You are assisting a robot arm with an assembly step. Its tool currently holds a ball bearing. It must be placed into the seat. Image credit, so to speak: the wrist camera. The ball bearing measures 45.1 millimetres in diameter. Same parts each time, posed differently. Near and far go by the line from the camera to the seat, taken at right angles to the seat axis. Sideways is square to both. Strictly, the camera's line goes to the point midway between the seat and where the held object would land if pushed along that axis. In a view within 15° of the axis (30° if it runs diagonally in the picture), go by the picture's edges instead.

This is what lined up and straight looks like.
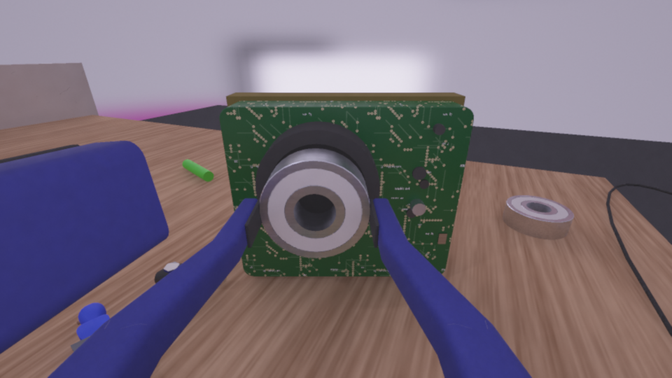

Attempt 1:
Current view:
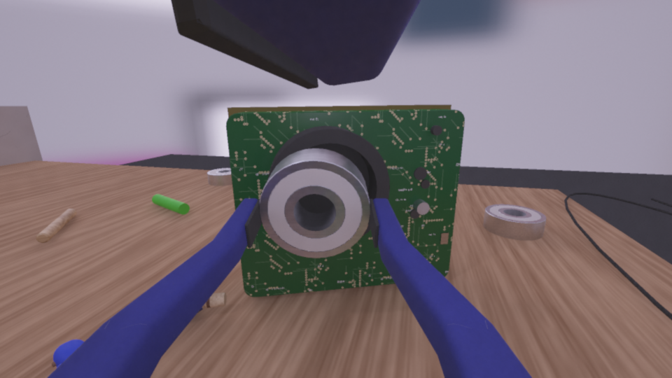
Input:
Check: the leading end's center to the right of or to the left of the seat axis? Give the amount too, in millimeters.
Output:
left, 6.4 mm

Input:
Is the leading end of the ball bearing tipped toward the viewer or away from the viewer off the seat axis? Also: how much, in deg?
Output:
toward, 5 deg
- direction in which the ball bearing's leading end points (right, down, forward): [0.00, -0.41, 0.91]
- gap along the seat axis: 5.4 mm

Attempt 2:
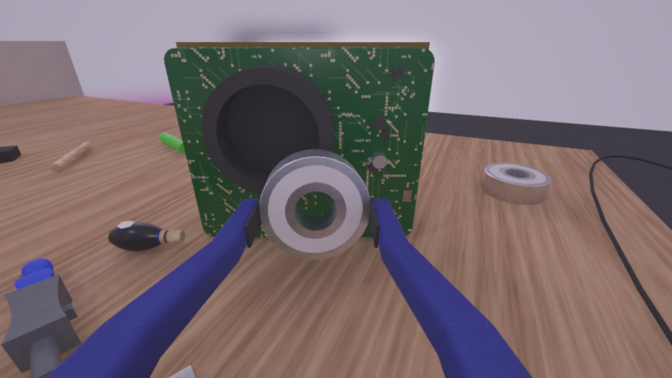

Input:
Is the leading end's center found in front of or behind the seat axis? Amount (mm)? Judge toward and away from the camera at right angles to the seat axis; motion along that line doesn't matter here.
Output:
behind, 16.2 mm

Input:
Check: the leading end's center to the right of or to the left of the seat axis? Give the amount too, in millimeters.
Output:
right, 28.2 mm

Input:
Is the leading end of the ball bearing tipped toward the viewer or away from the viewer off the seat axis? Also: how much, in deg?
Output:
away, 10 deg
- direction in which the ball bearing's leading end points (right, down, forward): [-0.10, -0.31, 0.95]
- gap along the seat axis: 9.7 mm

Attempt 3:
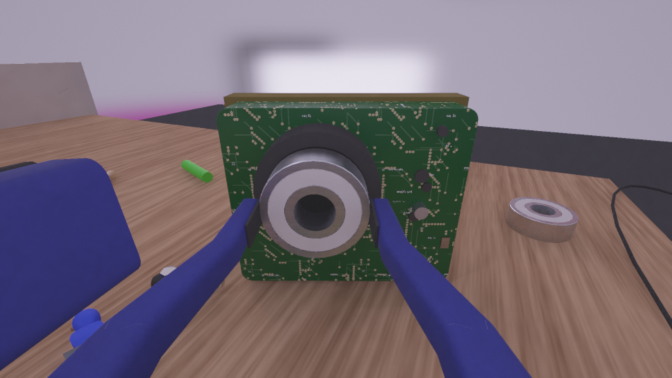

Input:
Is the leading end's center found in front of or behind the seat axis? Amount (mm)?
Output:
0.0 mm

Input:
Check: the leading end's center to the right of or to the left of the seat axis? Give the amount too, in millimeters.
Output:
0.0 mm

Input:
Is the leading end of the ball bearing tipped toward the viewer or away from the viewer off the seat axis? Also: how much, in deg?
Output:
0 deg
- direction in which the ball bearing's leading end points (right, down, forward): [0.01, -0.42, 0.91]
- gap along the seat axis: 1.9 mm

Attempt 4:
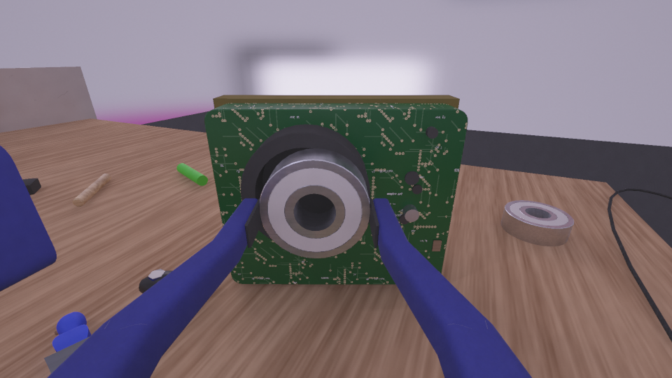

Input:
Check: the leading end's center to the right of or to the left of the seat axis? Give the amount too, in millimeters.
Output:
right, 5.2 mm

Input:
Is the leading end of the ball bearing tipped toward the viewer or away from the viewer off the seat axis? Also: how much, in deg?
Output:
0 deg
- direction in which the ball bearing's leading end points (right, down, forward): [0.00, -0.40, 0.92]
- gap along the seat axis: 0.1 mm

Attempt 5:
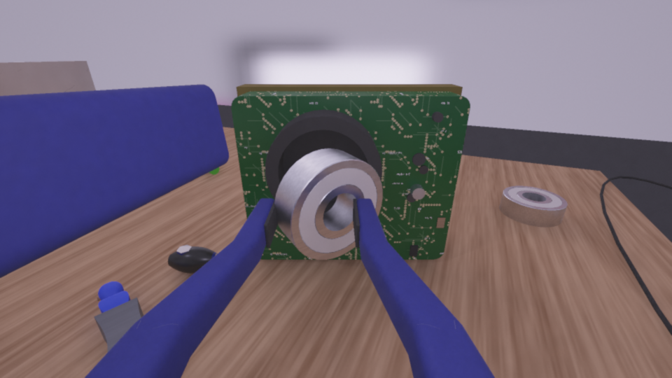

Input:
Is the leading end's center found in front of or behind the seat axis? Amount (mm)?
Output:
behind, 3.1 mm
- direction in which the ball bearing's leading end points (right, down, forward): [-0.55, -0.38, 0.74]
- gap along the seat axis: 19.3 mm

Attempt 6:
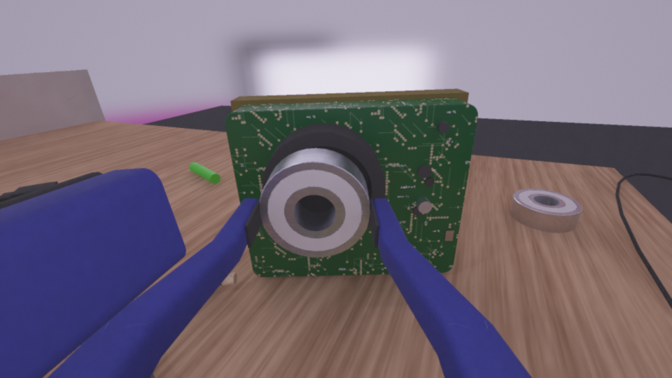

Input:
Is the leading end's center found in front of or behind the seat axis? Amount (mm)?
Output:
in front, 1.3 mm

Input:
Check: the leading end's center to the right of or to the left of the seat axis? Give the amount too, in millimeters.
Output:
left, 2.8 mm

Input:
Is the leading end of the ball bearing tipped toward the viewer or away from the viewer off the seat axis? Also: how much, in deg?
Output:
toward, 1 deg
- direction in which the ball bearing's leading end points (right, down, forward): [0.01, -0.45, 0.90]
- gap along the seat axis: 7.2 mm
